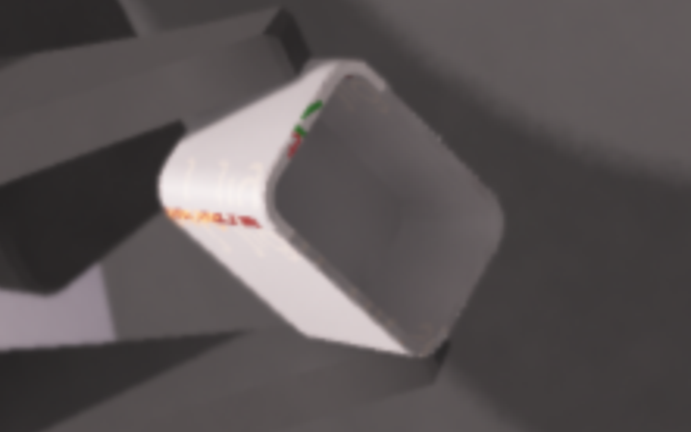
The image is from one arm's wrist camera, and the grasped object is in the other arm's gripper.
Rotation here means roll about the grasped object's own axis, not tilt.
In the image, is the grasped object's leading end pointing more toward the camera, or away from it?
toward
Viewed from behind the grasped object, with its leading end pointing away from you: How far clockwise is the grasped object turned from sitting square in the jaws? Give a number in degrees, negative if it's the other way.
20.0
